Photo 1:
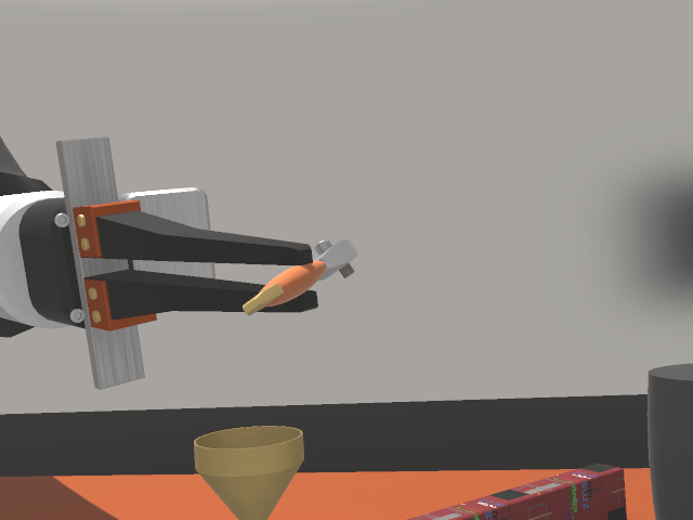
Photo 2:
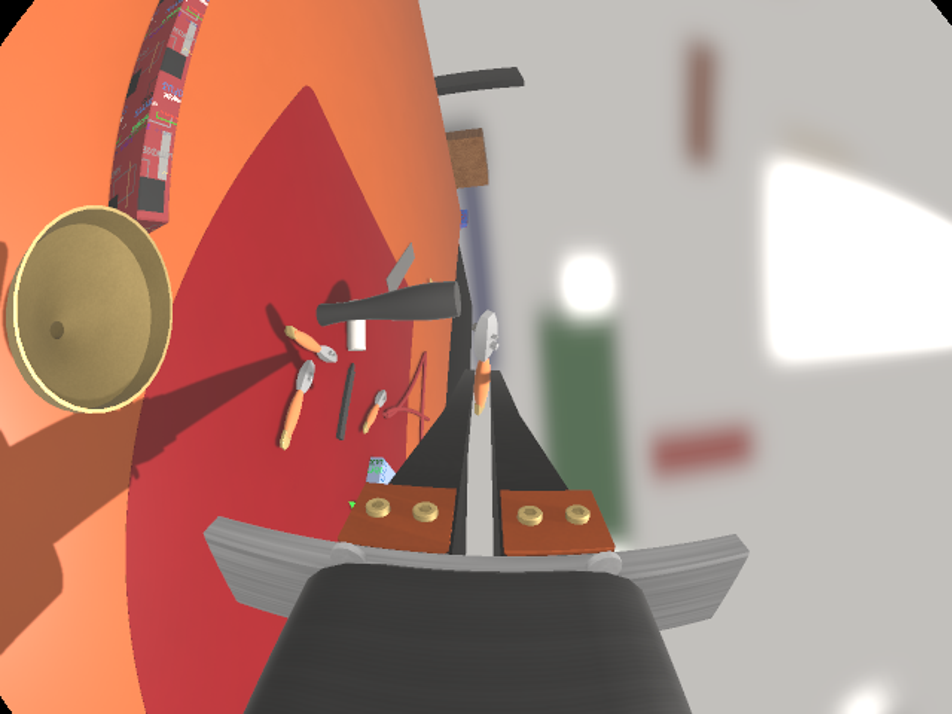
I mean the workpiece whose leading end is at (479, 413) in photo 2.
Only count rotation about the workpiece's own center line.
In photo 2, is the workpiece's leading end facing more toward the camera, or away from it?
Away

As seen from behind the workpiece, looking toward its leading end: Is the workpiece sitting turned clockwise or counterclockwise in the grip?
Clockwise

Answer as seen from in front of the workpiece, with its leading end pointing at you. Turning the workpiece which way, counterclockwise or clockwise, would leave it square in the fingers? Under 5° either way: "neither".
Clockwise

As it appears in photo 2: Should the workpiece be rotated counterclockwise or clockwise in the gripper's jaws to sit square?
Counterclockwise
